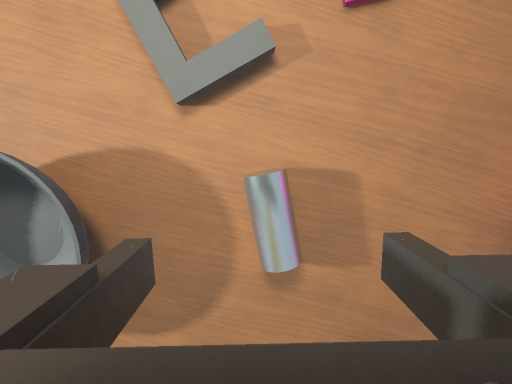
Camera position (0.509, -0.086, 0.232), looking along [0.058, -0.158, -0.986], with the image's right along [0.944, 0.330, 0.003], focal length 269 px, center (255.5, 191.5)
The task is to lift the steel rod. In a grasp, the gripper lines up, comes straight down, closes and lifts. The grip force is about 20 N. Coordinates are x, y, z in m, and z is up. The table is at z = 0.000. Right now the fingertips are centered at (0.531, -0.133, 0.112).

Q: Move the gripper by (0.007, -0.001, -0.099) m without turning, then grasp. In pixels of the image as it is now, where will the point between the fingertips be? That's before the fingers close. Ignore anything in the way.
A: (270, 212)

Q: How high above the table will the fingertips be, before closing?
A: 0.013 m

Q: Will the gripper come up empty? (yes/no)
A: no
